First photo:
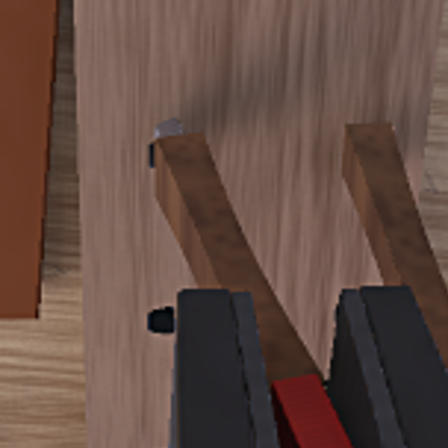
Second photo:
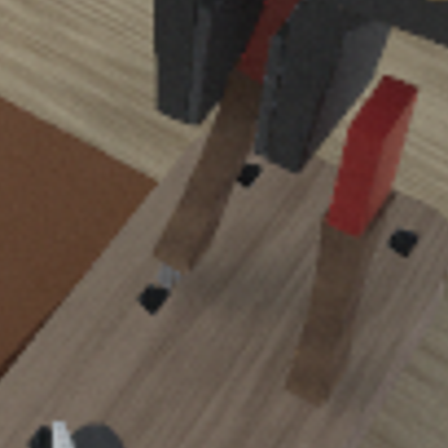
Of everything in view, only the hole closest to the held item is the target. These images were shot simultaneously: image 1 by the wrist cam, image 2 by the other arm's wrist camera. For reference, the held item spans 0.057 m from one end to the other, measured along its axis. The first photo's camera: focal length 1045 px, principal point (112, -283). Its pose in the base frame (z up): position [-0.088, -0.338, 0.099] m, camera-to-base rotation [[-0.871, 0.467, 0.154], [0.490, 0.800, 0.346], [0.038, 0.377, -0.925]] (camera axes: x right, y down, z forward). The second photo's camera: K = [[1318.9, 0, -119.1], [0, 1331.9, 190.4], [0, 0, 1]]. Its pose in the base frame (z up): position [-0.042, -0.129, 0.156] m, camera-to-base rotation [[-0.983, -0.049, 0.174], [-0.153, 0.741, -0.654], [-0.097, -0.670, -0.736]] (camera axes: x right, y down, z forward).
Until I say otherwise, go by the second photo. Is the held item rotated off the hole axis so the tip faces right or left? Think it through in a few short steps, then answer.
Tip at (168, 278)
30 mm back along its center line: (237, 126)
If it were straight, that would be at (182, 131)
The difference has a component of 54.4 px right
At about 7.97 px/mm, that's 54.4 / 7.97 = 6.8 mm
Its back end leans asin(6.8 / 30) = 13° that way, so its tip points left
Final answer: left
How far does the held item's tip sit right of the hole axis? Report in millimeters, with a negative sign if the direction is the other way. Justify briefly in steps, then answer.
Tip at (168, 278), hole at (152, 297)
Gap along the axis ≈ 0.7 mm
Pushed straight in, it lands at (167, 281)
Its miss has a component of 13.4 px right
Scale that way ≈ 7.04 px/mm
Offset = 13.4 / 7.04 = 1.9 mm
Final answer: 1.9
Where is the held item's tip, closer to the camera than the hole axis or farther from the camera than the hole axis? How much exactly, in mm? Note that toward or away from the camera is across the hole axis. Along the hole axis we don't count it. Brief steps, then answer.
The second photo: tip at (168, 278), hole at (152, 297)
The first photo: tip at (166, 134), hole at (162, 154)
Let g be the gap along the axis, d the offset away from the second photo's camera, and s the offset to the right in the second photo
s ≈ 1.9 mm
In the second photo it looks 3.1 mm out along the axis: 0.61 g + 0.79 d - 0.01 s = 3.1
In the first photo it looks -2.2 mm out along the axis: 0.71 g - 0.66 d - 0.24 s = -2.2
Solving: g = 0.7 mm, d = 3.4 mm
Final answer: farther, 3.4 mm
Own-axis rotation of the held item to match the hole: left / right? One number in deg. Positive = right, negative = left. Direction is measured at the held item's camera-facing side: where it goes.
2
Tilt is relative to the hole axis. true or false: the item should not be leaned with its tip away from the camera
false
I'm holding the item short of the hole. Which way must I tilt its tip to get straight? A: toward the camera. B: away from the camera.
B
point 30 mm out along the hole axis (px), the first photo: (189, 395)
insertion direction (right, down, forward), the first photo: [-0.04, -0.38, 0.93]
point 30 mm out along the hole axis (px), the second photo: (165, 153)
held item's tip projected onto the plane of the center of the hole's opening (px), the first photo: (165, 130)
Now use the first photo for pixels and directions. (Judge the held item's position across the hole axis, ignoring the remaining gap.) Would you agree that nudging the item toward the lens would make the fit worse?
Yes
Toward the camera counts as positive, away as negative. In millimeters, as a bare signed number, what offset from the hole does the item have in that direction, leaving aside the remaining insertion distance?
3.8
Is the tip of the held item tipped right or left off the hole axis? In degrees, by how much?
left, 11°
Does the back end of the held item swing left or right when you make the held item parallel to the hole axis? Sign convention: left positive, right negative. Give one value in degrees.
11
